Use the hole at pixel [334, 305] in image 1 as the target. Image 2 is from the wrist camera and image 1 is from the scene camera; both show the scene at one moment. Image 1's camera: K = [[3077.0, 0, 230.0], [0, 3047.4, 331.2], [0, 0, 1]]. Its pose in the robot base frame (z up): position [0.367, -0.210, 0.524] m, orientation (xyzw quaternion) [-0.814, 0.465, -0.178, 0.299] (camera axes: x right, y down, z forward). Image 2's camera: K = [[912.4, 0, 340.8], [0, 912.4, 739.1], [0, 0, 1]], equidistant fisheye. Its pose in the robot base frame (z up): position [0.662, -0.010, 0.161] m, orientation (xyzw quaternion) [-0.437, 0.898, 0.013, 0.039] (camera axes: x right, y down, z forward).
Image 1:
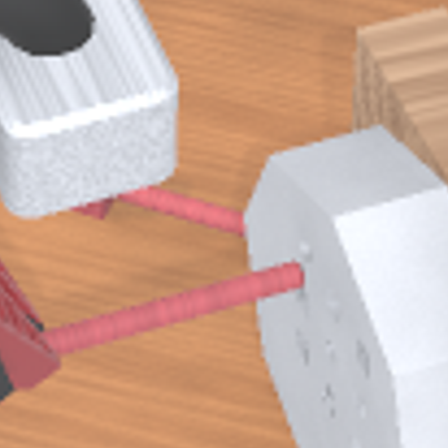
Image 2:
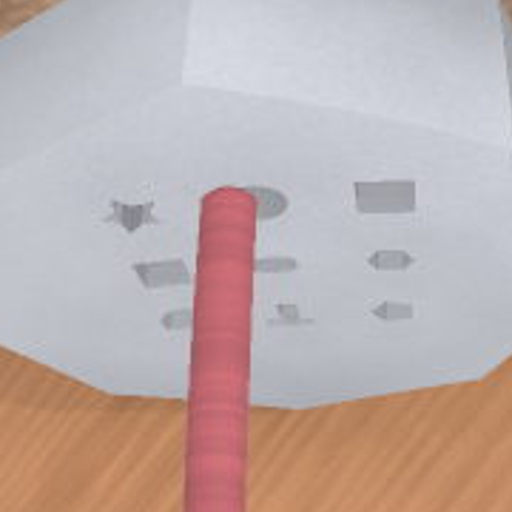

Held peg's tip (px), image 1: [301, 273]
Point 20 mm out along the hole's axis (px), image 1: [238, 332]
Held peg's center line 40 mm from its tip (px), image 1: [103, 329]
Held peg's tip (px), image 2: [229, 197]
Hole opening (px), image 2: [255, 203]
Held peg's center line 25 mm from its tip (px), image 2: [217, 431]
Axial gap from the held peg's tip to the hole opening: 7.2 mm
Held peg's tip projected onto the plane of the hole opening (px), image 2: [233, 142]
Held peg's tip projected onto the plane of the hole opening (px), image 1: [335, 263]

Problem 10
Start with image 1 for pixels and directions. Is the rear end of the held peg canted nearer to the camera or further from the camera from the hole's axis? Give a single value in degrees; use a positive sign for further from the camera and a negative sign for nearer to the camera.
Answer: 0

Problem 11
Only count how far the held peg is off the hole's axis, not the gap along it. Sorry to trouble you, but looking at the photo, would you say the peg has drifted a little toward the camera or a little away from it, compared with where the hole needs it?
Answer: toward

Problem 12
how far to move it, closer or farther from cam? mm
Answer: farther, 9.0 mm

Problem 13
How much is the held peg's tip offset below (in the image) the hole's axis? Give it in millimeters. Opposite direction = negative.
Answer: -7.7

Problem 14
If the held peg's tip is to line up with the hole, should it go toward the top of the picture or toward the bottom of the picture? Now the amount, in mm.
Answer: Down, 7.7 mm

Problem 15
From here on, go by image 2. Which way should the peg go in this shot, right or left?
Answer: It should go right.

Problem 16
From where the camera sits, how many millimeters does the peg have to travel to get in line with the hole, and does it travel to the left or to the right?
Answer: 2.8 mm, to the right
